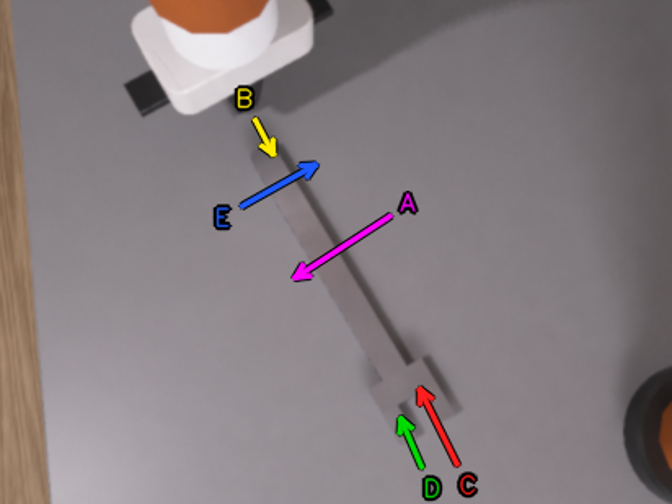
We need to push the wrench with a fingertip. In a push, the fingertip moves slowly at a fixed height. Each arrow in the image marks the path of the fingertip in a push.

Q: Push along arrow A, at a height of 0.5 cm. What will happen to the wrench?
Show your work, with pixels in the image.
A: The push goes from (390, 216) to (295, 277).
In the image, it goes mostly left.
The center of mass is at (349, 299).
The push's line passes above the center of mass.
Pushing left, above the center of mass, turns it counterclockwise.
Answer: It slides, and turns counterclockwise by about 20° (seen from above).
